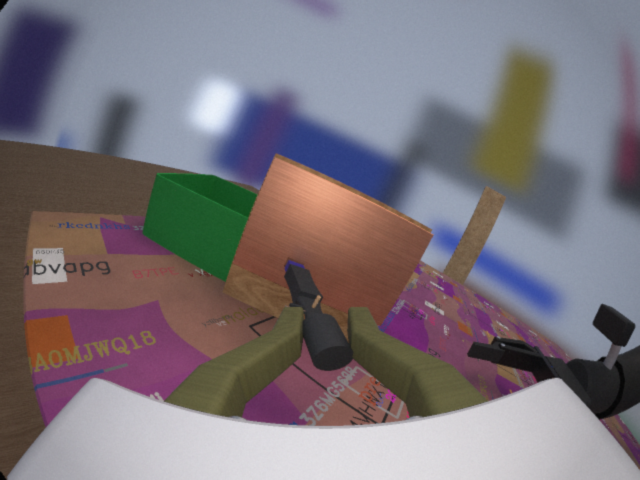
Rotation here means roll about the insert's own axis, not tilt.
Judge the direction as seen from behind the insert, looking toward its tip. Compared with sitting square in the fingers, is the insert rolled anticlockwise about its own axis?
No
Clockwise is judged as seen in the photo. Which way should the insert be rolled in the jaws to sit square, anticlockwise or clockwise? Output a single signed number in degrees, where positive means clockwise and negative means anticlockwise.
-29
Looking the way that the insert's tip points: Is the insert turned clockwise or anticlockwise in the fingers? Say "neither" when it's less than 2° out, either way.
Clockwise
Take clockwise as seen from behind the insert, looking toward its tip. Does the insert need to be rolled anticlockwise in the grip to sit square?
Yes
